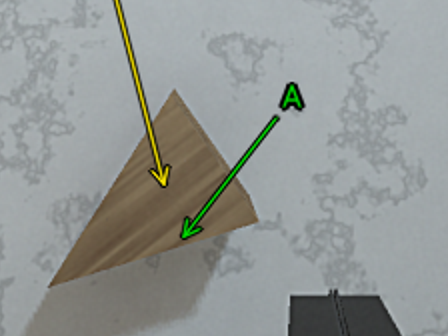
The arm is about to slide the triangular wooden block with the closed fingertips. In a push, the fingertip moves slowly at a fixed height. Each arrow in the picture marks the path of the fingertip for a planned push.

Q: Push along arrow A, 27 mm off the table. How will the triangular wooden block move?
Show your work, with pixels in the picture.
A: The push goes from (276, 118) to (183, 236).
In the picture, it goes mostly down.
The center of mass is at (162, 187). Projected to the push's height, it's at (161, 192).
The push's line passes right of the center of mass.
Pushing down, right of the center of mass, turns it clockwise.
Answer: It slides, and turns clockwise by about 50° (seen from above).
